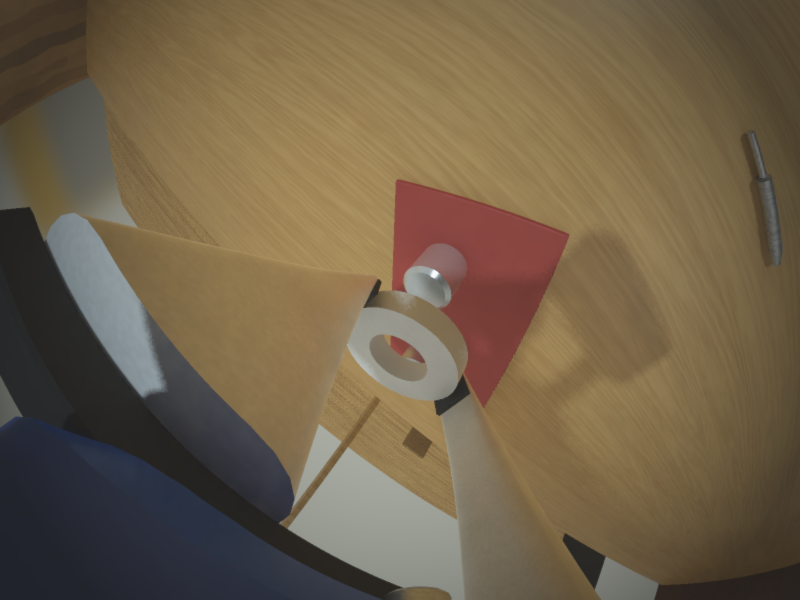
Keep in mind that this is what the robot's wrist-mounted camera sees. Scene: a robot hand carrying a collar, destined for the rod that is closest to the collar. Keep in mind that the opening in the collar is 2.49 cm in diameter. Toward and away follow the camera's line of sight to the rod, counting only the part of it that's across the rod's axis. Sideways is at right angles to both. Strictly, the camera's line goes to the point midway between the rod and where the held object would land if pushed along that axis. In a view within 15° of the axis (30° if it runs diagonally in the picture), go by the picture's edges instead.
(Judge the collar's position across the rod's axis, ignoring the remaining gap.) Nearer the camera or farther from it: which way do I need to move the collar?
Nearer the camera.

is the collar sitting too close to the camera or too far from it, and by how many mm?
too far from the camera, 2 mm

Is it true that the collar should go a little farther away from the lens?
No

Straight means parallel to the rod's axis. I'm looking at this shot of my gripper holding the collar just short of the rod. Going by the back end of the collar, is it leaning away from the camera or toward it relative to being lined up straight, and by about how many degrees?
Toward the camera, 2°

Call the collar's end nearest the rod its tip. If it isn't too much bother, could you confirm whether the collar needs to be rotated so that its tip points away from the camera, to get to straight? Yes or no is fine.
No

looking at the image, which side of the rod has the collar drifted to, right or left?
right
